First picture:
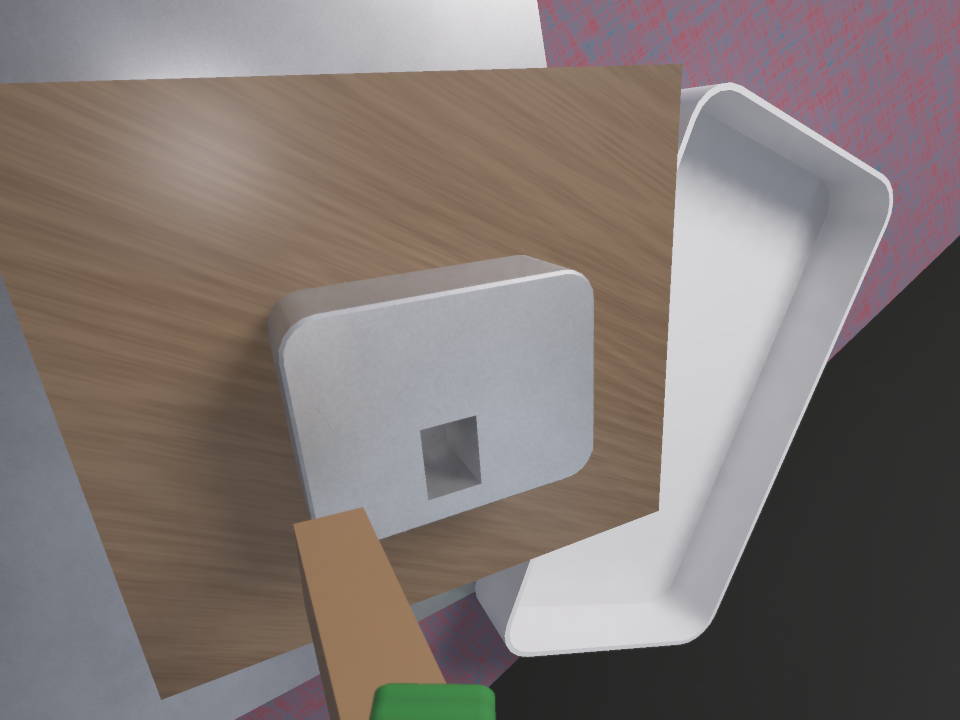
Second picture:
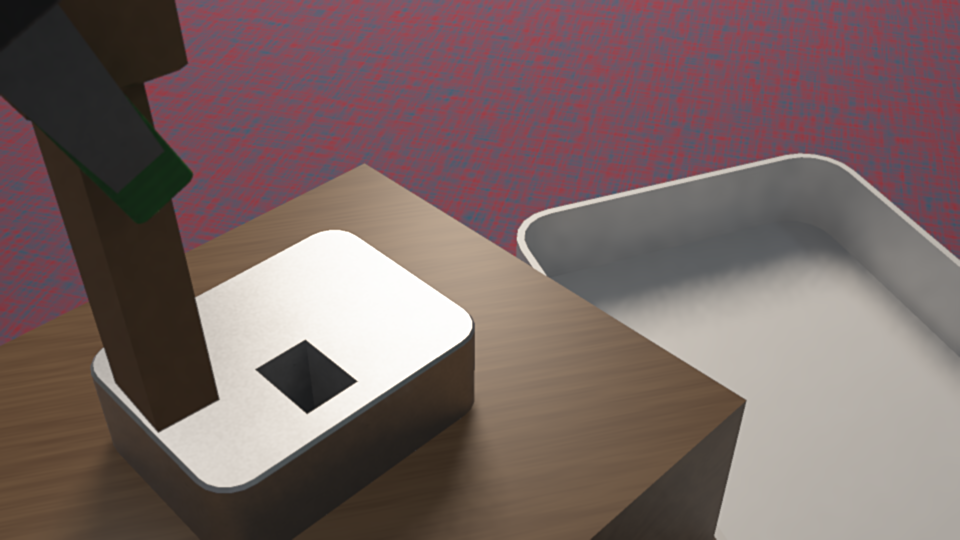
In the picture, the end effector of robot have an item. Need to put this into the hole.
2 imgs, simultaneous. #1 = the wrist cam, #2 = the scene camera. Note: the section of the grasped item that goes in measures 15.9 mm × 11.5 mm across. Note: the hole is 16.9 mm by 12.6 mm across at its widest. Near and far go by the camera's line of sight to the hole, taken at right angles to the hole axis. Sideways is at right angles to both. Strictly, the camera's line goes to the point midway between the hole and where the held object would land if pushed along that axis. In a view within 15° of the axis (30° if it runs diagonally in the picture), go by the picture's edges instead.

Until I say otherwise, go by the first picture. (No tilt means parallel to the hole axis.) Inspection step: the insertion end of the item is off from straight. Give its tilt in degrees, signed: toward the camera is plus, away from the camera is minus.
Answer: -2°

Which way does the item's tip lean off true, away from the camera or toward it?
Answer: Away

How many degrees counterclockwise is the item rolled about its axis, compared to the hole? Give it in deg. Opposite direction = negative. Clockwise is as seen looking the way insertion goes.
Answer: -4

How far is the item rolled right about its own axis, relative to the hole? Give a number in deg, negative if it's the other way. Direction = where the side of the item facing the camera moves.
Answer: 4

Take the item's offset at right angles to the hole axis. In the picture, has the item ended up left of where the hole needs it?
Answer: Yes

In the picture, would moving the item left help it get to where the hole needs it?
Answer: No
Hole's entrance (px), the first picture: (452, 458)
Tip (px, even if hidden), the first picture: (333, 553)
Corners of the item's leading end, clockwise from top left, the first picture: (297, 524), (358, 509), (366, 580), (307, 597)
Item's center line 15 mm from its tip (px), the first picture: (352, 610)
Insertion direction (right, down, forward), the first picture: [-0.41, -0.31, 0.86]
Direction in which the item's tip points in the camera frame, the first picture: [-0.41, -0.27, 0.87]
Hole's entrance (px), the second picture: (306, 375)
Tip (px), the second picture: (167, 394)
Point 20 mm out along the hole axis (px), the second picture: (295, 298)
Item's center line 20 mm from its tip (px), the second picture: (142, 304)
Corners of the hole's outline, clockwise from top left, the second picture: (254, 369), (305, 339), (358, 381), (307, 414)
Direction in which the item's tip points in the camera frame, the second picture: [0.02, 0.79, 0.61]
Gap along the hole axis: 16 mm
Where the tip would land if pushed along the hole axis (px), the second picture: (184, 457)
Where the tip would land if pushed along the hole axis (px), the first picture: (316, 503)

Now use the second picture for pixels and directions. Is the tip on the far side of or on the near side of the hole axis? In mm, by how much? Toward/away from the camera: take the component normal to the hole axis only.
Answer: 14 mm to the near side
